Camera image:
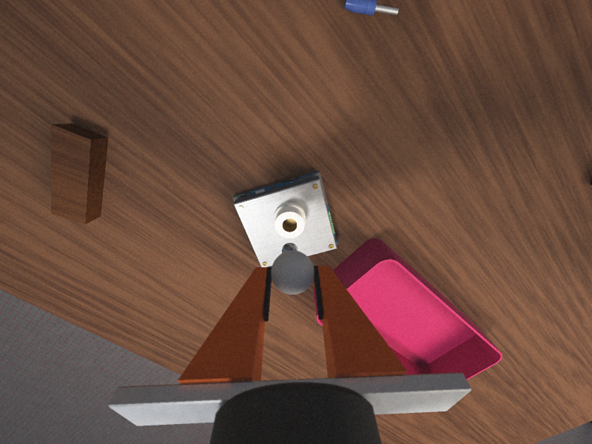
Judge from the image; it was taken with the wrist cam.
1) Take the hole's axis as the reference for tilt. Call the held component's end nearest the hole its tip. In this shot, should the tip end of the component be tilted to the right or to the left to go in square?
It should be tilted to the right.
